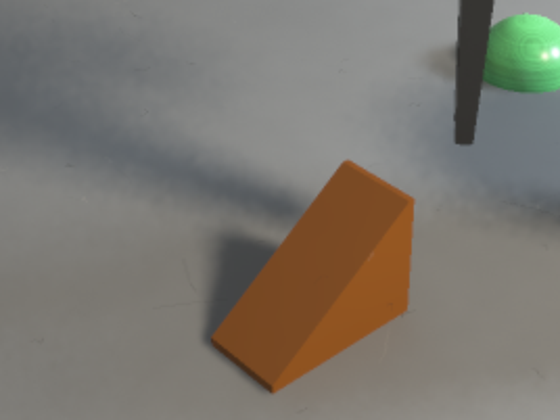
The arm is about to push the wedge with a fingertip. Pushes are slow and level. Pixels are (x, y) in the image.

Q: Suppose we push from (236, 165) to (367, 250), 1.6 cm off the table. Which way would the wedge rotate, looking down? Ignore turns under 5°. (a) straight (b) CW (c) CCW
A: b
